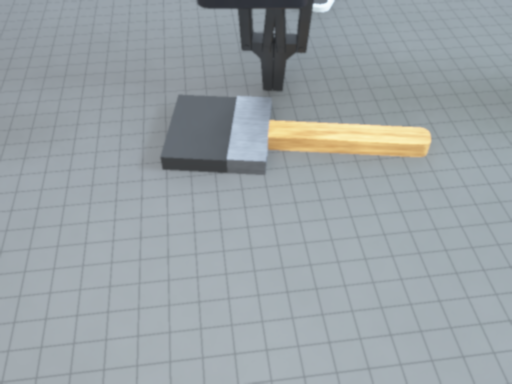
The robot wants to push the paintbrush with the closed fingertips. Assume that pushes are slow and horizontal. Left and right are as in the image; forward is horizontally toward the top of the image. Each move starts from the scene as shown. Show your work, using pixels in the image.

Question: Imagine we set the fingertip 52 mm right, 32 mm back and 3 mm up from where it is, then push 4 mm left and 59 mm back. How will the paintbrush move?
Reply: Center of mass: [261, 134]
Path: [343, 107] to [347, 161]
Looking along the push, its line passes 60 mm left of the center of mass.
Pushing on the left turns it clockwise.
Answer: It slides, and turns clockwise by about 25° (seen from above).

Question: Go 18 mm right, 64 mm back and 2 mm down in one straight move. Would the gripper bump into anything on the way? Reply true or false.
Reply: Path of the gripper's tip: [273, 85] to [299, 140]
Height above the table: 5 mm to 2 mm
After 22 mm, a finger hits the paintbrush at [271, 107].
Answer: true

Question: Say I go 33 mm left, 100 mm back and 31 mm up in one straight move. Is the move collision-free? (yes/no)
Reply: Path of the gripper's tip: [273, 85] to [225, 139]
Height above the table: 5 mm to 35 mm
After 22 mm, a finger hits the paintbrush at [263, 99].
Answer: no
